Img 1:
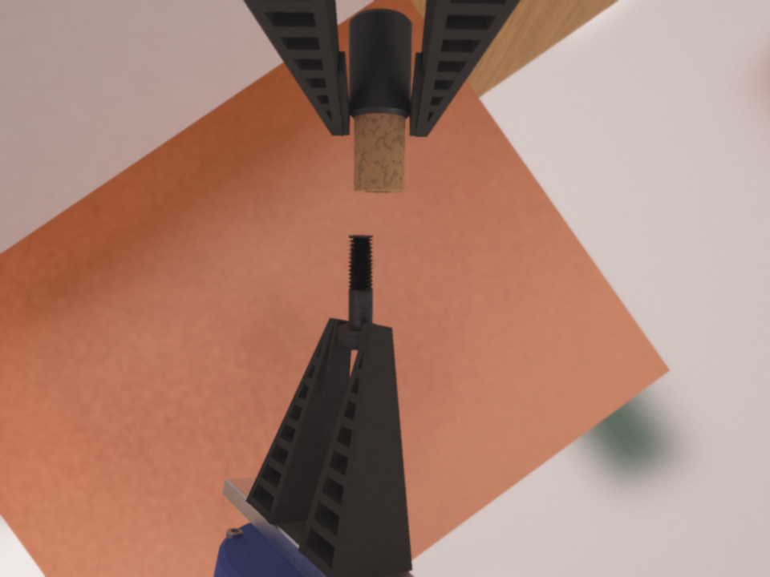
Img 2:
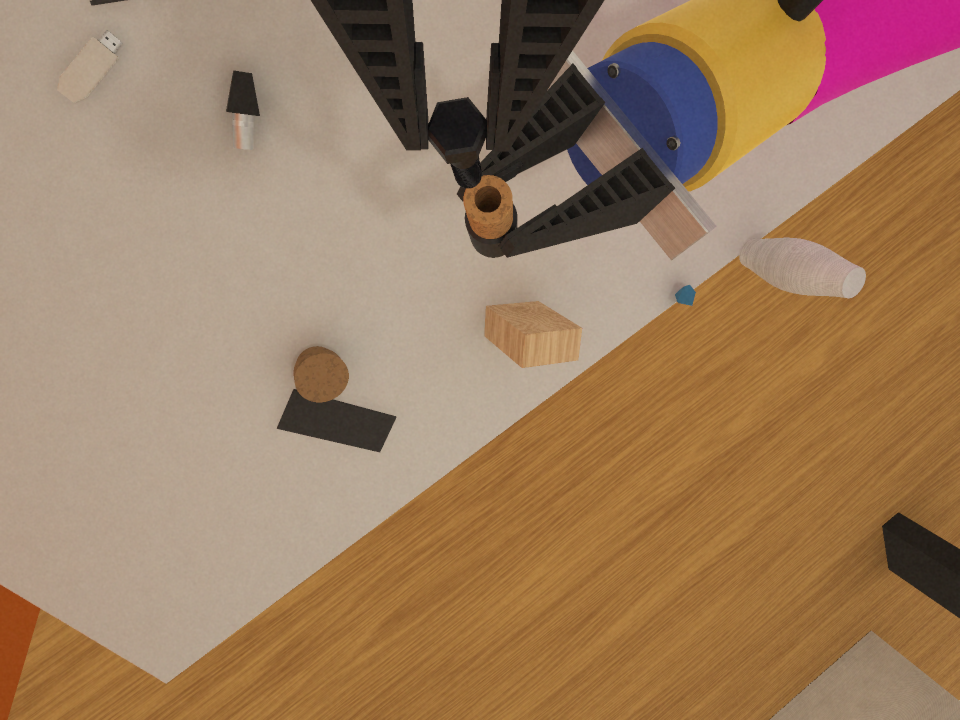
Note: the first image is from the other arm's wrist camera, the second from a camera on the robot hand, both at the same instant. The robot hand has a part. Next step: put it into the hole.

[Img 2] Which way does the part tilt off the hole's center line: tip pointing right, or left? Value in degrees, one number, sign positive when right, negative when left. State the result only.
0

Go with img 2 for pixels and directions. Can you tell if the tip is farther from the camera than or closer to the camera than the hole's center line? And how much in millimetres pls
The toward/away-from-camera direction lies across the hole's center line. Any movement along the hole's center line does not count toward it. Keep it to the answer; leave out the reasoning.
farther, 4.0 mm

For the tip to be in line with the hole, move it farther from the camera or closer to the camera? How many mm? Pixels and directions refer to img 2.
closer, 4.0 mm

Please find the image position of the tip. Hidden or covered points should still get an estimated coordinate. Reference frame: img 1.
(360, 235)

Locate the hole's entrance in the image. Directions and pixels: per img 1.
(379, 191)

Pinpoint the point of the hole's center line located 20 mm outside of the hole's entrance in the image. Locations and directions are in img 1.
(378, 257)

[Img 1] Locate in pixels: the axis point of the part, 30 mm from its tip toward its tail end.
(360, 329)

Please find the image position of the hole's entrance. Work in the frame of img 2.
(487, 199)

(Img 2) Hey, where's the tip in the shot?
(468, 175)

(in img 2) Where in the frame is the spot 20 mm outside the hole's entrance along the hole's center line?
(484, 178)

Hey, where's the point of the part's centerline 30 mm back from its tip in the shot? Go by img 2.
(458, 134)

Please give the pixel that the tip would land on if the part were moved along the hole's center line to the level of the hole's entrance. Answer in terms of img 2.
(471, 189)

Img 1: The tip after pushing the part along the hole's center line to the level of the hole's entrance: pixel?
(361, 192)
